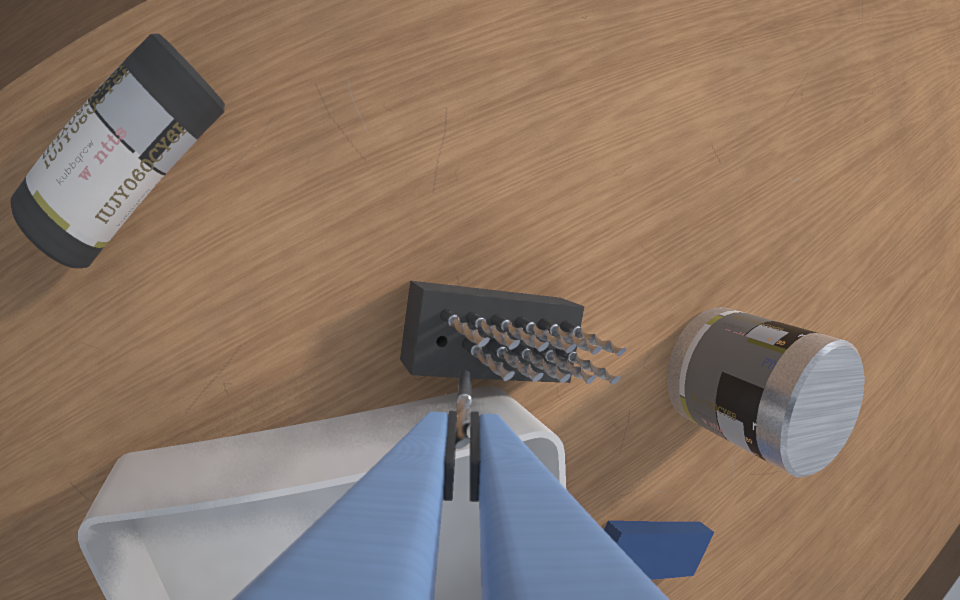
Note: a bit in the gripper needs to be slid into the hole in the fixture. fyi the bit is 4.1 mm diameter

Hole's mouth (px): [441, 341]
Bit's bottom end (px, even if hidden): [465, 376]
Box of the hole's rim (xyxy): [436, 335, 447, 347]
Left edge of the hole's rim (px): [436, 342]
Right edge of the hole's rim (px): [447, 341]
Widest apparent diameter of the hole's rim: 12 px
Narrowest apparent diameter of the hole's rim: 11 px
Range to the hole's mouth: 19.5 cm
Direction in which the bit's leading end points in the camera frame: [-0.02, -0.16, 0.99]
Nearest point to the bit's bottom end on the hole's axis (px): [461, 358]
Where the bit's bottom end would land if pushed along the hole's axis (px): [445, 357]
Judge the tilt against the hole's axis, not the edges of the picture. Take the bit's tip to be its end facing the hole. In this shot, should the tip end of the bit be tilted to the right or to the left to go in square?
It should be tilted to the left.
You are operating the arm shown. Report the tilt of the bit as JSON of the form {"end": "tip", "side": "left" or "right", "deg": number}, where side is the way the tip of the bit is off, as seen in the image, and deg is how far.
{"end": "tip", "side": "right", "deg": 18.5}
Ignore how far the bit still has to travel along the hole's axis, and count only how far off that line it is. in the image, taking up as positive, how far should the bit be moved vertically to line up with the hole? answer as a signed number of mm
+6.0 mm
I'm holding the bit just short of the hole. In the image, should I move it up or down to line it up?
up
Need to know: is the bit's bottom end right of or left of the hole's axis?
Right
